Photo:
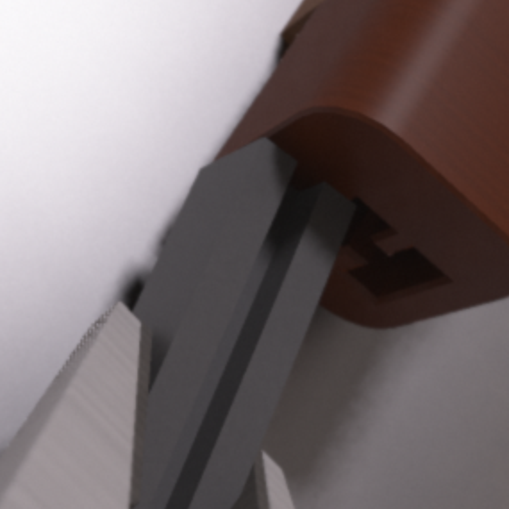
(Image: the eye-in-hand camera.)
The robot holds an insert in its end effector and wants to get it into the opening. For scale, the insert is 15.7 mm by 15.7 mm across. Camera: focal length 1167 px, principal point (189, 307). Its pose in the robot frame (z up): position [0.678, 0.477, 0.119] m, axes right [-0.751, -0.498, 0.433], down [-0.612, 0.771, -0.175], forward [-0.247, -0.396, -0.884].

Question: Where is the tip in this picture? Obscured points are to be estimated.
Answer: (276, 186)
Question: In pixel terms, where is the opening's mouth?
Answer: (366, 254)
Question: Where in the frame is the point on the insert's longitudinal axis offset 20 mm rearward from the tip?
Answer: (220, 315)
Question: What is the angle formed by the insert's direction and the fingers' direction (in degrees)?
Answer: 50°
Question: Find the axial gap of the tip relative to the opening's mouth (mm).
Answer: 1.4 mm
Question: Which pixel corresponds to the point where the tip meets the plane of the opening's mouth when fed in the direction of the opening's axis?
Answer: (281, 178)
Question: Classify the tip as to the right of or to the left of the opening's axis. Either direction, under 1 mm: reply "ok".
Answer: left
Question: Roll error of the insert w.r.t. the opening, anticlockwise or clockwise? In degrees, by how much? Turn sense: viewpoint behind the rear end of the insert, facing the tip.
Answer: clockwise, 4°
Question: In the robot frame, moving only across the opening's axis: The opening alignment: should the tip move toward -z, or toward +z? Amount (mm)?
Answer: -z, 0.3 mm
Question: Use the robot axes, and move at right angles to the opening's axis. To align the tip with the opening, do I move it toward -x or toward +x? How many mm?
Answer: -x, 16.0 mm
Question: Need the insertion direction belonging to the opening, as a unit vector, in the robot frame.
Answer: [0.00, -1.00, 0.00]
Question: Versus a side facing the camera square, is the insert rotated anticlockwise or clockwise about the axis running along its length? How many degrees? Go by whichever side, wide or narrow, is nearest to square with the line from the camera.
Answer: clockwise, 25°
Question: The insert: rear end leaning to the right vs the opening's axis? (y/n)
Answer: yes
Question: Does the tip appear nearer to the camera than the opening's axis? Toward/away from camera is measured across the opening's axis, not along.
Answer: yes
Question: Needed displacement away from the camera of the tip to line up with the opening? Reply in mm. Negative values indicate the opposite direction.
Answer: 5.5
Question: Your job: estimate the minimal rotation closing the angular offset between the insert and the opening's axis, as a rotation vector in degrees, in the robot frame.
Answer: [-1, 0, -8]
